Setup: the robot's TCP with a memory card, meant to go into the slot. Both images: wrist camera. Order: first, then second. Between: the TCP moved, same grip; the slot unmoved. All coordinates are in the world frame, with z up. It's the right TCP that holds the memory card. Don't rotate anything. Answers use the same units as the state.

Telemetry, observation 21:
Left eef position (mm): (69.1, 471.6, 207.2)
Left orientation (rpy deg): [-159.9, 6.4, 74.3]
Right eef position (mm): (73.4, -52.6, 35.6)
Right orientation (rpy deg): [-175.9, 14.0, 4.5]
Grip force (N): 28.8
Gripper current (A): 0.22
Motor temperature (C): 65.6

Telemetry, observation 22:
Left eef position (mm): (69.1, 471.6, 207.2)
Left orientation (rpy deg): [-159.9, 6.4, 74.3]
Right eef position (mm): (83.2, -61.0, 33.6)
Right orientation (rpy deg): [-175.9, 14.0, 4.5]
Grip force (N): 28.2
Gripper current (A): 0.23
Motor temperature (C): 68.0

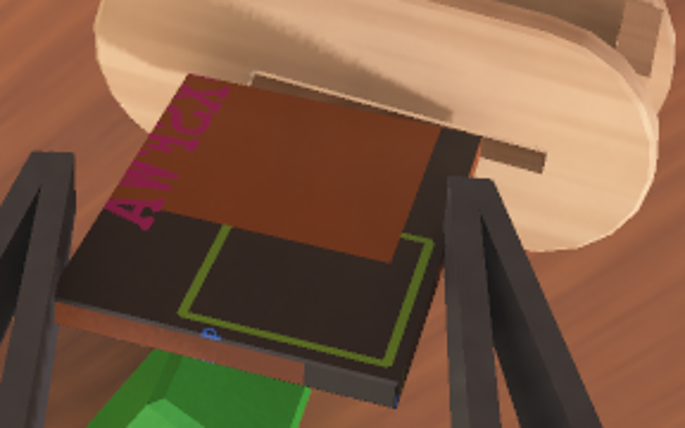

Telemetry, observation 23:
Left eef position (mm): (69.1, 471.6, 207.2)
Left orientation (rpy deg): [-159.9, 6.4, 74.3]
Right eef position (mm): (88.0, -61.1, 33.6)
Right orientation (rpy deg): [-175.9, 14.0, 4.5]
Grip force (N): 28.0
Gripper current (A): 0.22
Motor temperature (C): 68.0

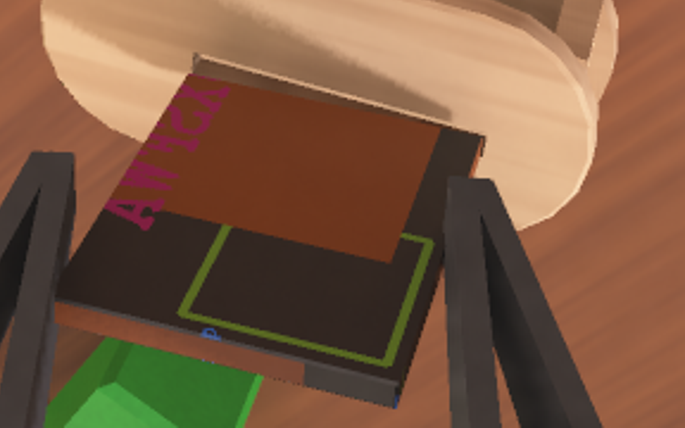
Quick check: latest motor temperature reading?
68.0 C

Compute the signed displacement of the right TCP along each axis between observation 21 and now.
(14.6, -8.5, -2.0)

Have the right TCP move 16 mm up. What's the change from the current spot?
(0.0, 0.0, 16.0)

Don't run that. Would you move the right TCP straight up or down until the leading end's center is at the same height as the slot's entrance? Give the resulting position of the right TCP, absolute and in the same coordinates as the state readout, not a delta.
(88.0, -61.1, 32.2)
